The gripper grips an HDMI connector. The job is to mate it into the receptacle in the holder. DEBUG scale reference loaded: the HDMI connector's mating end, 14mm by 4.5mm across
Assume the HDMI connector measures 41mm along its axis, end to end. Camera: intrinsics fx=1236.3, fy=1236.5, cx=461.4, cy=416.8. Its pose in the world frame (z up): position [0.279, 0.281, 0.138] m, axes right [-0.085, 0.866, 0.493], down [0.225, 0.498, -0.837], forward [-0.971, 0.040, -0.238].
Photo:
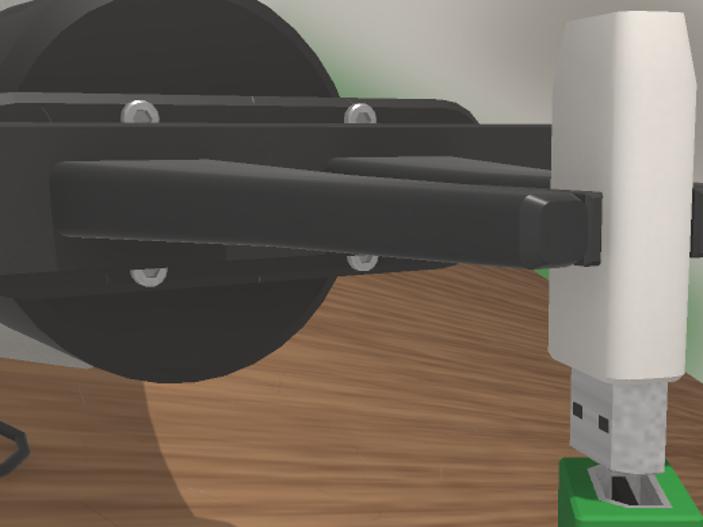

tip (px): [610, 457]
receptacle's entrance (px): [625, 483]
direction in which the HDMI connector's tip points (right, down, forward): [0.00, 0.97, 0.23]
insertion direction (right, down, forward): [0.00, 0.97, 0.23]
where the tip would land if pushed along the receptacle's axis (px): [609, 480]
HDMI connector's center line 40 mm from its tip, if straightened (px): [622, 30]
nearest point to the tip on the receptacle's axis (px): [626, 460]
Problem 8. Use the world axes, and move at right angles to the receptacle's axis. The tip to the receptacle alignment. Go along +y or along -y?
+y
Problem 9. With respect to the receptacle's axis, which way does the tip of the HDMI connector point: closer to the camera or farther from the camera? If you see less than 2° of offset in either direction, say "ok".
ok
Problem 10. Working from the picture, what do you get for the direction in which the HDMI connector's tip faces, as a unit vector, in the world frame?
[0.00, 0.49, -0.87]
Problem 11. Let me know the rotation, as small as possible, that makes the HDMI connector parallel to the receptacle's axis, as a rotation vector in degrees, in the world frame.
[0, 0, 0]
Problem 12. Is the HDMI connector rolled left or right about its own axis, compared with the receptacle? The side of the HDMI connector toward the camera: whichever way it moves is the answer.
right
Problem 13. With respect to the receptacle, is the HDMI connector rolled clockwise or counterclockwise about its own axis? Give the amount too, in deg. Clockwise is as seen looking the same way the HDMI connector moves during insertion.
counterclockwise, 18°
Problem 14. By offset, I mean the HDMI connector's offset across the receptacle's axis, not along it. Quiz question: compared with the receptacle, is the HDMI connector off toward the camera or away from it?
Away from it
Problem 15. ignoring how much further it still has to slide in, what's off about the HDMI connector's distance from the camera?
it's too far
